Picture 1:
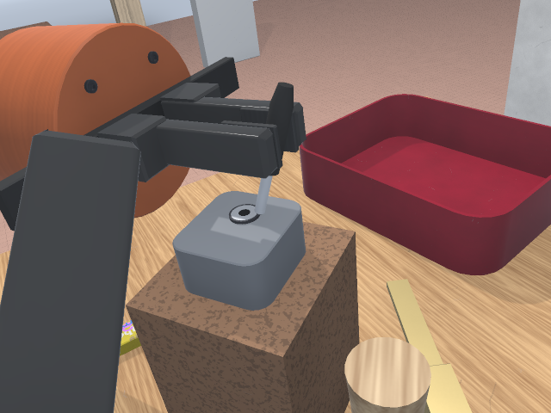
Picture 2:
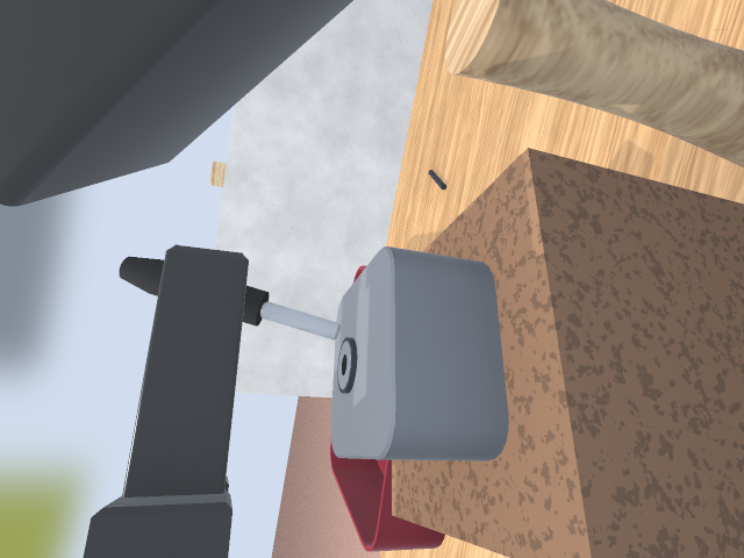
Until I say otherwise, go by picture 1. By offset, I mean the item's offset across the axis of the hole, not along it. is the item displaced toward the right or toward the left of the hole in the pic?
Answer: toward the right
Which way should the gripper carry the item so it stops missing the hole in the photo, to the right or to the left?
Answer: It should carry it to the left.
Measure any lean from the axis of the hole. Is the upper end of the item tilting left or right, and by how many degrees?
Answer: Right, 18 degrees
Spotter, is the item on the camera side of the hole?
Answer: Yes
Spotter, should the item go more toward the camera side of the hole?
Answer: No
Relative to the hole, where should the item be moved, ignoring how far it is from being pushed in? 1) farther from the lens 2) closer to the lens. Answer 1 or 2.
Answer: 1
